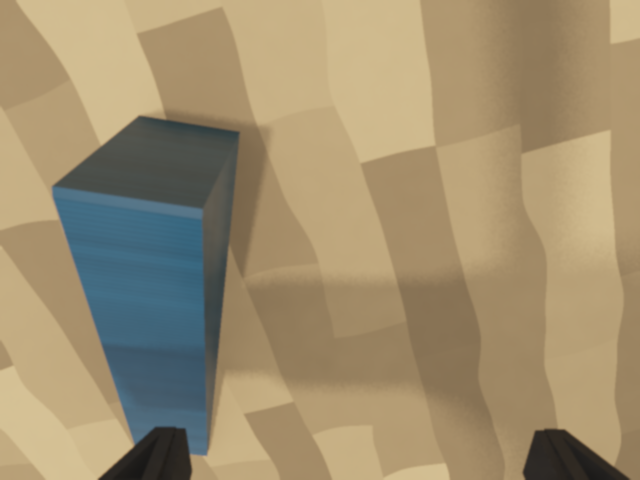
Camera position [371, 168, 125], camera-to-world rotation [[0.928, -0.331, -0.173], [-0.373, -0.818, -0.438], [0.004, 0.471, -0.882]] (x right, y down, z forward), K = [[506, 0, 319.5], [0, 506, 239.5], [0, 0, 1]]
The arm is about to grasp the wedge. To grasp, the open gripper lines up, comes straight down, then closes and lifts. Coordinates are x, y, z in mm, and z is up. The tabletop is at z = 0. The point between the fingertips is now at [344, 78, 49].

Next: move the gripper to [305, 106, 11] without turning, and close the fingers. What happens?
It's held firmly, and lifts cleanly.

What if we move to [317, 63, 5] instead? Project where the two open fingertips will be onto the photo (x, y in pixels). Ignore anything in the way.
[167, 385] and [401, 387]
